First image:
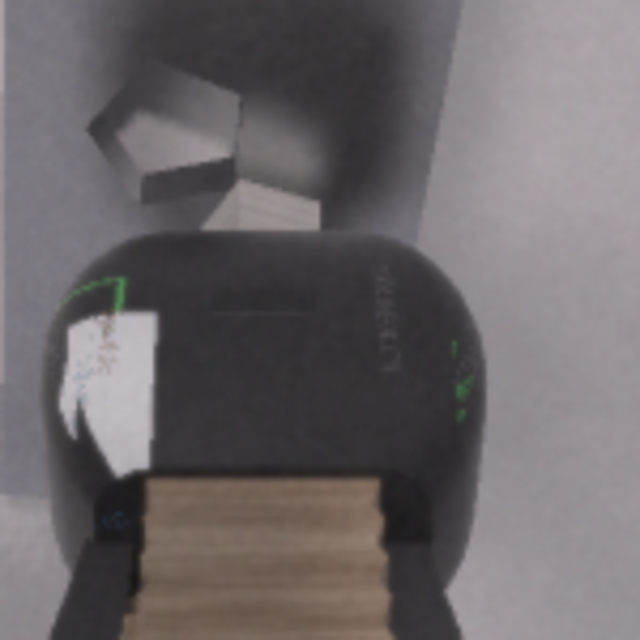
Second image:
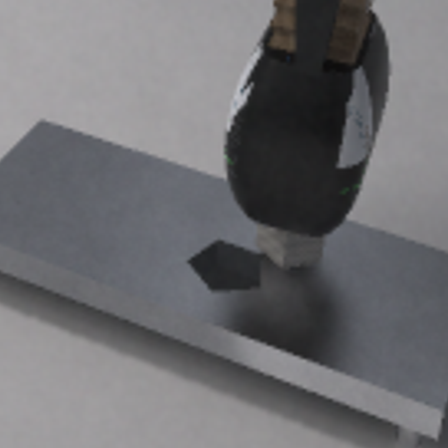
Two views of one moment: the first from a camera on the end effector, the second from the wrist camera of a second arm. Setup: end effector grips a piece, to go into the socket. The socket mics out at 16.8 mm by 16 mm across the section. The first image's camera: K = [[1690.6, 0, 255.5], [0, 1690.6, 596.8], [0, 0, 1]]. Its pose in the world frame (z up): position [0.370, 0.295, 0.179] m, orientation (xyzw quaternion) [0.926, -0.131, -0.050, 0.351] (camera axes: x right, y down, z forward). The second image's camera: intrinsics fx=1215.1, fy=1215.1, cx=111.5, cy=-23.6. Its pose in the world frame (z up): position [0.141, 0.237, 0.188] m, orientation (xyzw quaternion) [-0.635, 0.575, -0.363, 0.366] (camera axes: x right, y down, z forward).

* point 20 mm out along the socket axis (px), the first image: (162, 233)
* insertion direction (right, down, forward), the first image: [0.00, -0.66, 0.75]
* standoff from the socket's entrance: 0.0012 m
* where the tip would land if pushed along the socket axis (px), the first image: (261, 230)
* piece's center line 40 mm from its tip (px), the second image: (312, 90)
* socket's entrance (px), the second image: (228, 266)
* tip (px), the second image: (290, 247)
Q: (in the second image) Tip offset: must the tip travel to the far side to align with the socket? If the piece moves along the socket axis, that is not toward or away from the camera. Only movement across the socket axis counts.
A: no
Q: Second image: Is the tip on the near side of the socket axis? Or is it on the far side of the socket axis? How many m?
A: far side, 0.0076 m
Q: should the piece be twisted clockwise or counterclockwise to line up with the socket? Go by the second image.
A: clockwise
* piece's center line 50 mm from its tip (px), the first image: (263, 530)
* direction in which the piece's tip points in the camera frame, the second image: [-0.04, 0.88, 0.47]
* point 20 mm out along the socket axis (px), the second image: (236, 190)
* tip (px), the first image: (261, 236)
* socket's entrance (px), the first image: (170, 136)
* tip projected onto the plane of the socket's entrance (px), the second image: (289, 252)
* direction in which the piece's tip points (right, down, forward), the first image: [0.00, -0.66, 0.75]
